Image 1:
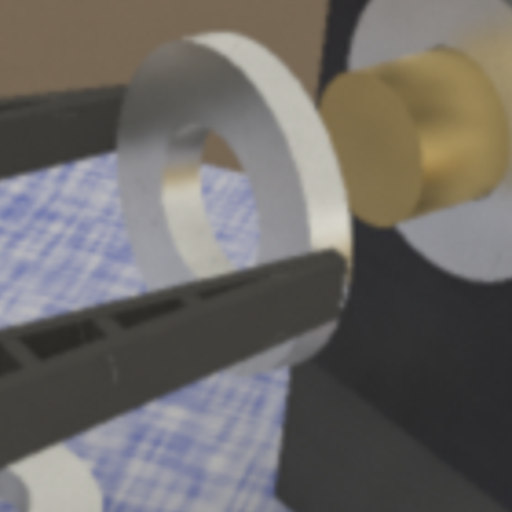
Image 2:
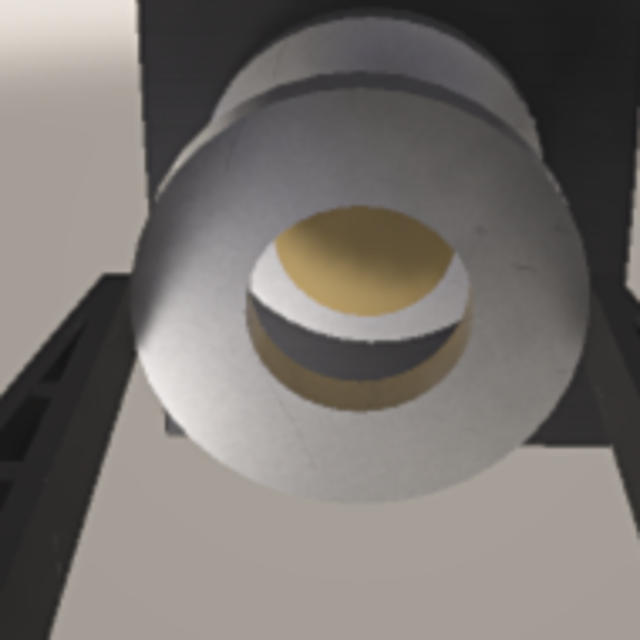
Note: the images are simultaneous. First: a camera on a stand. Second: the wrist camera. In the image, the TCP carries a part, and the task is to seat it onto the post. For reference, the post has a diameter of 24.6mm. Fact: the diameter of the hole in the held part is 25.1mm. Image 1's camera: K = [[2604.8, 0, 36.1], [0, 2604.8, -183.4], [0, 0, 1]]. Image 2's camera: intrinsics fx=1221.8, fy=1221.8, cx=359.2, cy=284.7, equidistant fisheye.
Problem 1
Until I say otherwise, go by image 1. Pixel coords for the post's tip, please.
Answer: [368, 148]
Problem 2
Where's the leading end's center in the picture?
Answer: [247, 198]
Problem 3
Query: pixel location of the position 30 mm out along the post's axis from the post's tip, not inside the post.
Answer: [216, 192]
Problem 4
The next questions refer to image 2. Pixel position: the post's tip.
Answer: [364, 233]
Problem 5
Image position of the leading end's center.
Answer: [359, 285]
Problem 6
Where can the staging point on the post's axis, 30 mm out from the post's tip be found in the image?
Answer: [350, 336]
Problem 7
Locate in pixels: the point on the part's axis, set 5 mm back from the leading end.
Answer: [359, 304]
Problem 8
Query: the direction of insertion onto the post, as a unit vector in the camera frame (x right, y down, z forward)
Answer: [0.06, -0.42, 0.91]
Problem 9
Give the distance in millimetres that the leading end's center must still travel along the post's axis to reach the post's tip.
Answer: 23.2 mm
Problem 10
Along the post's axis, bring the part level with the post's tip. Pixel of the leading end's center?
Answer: [369, 212]
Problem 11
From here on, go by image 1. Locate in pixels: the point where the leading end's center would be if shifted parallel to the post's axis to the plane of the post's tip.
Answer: [363, 164]
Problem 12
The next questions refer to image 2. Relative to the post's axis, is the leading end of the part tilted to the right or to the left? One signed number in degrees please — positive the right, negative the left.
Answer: -3
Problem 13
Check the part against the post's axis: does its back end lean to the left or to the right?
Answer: Right
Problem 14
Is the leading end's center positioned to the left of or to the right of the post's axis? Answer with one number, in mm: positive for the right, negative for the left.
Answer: +0.3
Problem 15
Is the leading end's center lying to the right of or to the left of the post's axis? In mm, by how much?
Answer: Right, 0.3 mm
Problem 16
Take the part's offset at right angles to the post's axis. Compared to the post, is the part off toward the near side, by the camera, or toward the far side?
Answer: Toward the near side, 3.1 mm.
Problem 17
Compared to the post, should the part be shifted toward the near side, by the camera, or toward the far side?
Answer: Toward the far side, 3.1 mm.
